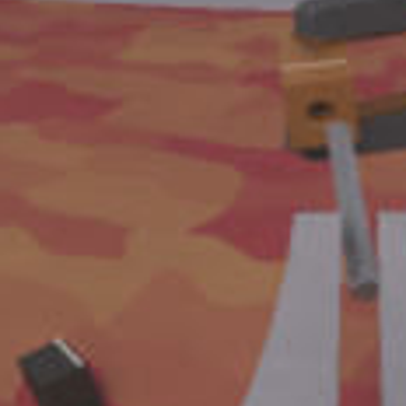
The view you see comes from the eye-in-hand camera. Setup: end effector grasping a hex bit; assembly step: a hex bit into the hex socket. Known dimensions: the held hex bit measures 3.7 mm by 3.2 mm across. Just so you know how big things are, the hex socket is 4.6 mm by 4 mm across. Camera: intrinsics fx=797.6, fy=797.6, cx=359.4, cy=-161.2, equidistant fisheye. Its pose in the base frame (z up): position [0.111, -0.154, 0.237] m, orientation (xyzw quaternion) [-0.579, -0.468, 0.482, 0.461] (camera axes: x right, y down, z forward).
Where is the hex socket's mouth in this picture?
(321, 114)
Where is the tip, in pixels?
(338, 131)
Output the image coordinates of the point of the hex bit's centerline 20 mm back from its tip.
(352, 213)
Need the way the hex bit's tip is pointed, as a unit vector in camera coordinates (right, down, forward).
[-0.10, -0.17, 0.98]
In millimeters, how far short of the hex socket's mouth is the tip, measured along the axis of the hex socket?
12.1 mm
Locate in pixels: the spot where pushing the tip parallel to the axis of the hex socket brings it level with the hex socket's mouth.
(332, 92)
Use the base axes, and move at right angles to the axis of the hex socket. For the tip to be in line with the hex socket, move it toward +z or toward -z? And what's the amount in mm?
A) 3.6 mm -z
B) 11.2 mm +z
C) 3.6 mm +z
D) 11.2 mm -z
A
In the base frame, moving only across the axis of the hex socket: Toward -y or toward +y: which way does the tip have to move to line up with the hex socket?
-y
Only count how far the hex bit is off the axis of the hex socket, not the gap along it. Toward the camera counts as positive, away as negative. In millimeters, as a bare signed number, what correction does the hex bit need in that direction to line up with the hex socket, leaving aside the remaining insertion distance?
-3.6
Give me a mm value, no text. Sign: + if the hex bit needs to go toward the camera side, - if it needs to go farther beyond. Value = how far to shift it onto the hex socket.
-3.6
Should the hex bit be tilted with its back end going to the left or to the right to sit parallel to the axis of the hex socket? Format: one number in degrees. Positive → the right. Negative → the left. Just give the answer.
0
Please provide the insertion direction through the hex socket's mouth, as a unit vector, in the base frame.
[-1.00, 0.00, 0.07]
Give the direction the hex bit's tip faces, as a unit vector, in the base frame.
[-1.00, 0.00, 0.07]
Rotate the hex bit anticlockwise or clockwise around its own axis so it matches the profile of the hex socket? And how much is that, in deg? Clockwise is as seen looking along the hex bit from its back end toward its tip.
Can't tell exactly from this view: probably between 28° clockwise and 13° anticlockwise. A closer look or another angle would help.
